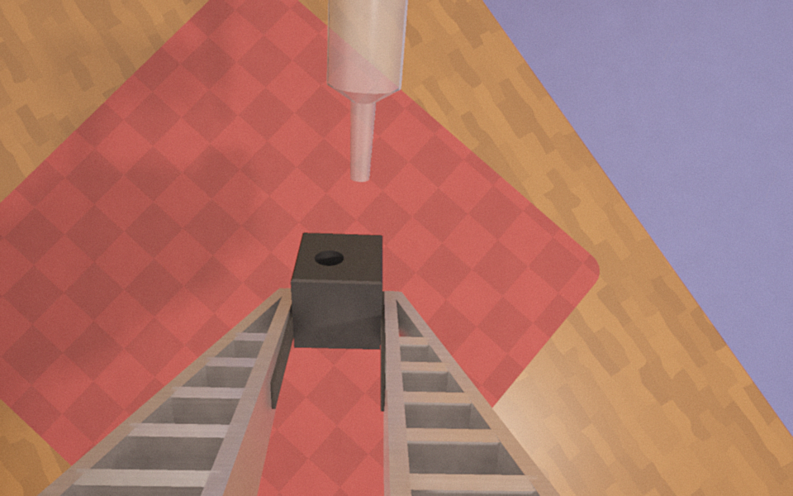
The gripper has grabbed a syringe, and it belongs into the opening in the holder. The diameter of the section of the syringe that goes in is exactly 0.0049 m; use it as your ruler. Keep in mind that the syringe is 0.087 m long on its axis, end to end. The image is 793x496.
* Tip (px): (359, 178)
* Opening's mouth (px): (329, 258)
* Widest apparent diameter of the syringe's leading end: 19 px
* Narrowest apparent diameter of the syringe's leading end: 7 px
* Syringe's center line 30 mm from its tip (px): (366, 23)
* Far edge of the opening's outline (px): (329, 250)
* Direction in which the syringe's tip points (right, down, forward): [-0.07, 0.89, 0.45]
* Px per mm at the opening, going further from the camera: 2.3
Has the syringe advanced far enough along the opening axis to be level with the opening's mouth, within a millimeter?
No
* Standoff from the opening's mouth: 21.2 mm
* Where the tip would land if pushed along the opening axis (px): (358, 265)
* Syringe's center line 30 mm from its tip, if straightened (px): (362, 24)
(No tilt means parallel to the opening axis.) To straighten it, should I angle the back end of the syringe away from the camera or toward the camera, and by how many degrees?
Toward the camera, 3 degrees
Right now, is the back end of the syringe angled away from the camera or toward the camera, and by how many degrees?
Away from the camera, 3 degrees
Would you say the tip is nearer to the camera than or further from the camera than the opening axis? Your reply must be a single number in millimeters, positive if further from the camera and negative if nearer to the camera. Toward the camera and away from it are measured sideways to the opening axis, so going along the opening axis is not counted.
-3.0
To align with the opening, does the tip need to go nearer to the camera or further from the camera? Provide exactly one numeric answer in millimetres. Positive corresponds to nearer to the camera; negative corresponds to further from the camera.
-3.0
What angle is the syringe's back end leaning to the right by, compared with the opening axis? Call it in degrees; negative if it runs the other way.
+2
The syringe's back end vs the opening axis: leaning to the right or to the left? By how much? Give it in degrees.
Right, 2°
